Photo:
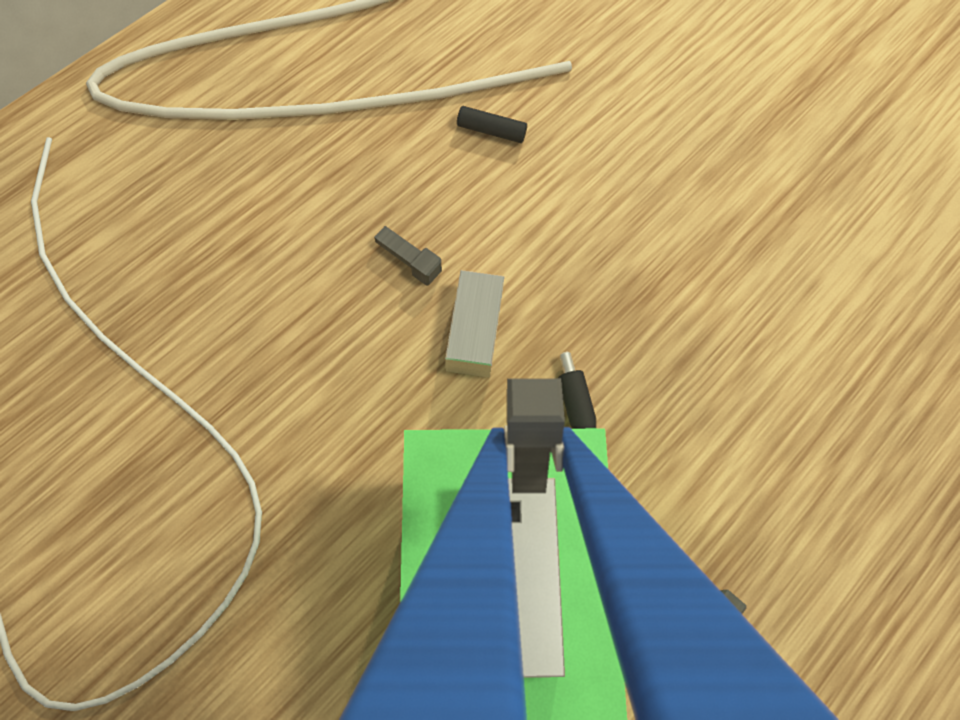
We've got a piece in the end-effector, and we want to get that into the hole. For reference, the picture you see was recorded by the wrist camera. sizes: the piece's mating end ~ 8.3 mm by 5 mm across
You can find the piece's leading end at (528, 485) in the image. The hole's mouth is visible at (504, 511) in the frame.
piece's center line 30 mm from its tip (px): (534, 411)
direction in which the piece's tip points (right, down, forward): [0.01, 0.65, 0.76]
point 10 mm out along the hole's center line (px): (506, 506)
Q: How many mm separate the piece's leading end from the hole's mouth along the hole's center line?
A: Unclear from nearly end-on: about 28 to 52 mm. A look from the side would help.
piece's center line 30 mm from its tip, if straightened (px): (541, 457)
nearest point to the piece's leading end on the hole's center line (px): (513, 486)
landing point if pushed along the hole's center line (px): (516, 511)
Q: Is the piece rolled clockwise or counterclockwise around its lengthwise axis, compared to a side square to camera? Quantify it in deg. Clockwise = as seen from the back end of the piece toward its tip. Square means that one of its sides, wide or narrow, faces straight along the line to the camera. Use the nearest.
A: counterclockwise, 6°
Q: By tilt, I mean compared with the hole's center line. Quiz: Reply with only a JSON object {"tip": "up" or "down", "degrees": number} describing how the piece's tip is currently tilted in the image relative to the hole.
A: {"tip": "down", "degrees": 20}
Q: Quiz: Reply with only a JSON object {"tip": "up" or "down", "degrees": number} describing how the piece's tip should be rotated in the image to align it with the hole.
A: {"tip": "up", "degrees": 20}
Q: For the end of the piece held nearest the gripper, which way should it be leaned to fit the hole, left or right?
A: right
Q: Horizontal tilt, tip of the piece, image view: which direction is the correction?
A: Left
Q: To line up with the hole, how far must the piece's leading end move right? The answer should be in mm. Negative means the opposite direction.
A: -3.6
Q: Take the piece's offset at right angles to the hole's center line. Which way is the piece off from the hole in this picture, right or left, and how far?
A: Right, 3.6 mm
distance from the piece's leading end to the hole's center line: 3.6 mm
